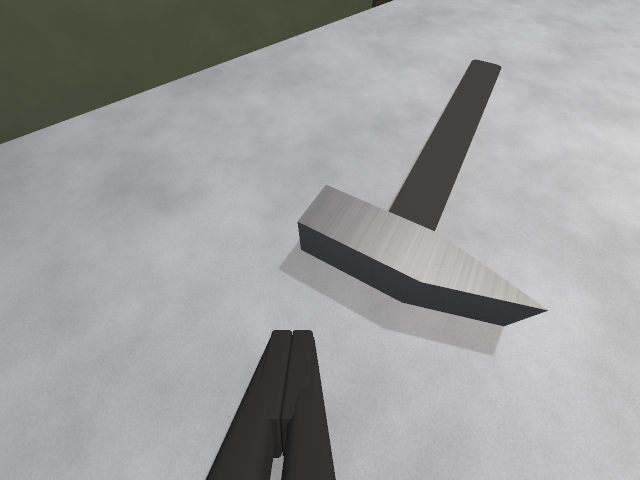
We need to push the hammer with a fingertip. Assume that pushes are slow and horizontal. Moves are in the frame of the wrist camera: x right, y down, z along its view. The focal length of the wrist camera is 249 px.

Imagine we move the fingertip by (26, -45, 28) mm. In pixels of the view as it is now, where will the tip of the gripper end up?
(349, 234)

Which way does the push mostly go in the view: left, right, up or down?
up

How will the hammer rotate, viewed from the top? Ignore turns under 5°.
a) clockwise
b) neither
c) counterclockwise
a

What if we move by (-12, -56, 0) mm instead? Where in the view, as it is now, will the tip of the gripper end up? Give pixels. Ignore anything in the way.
(262, 206)

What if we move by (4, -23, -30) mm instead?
(294, 307)

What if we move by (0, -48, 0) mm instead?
(293, 225)
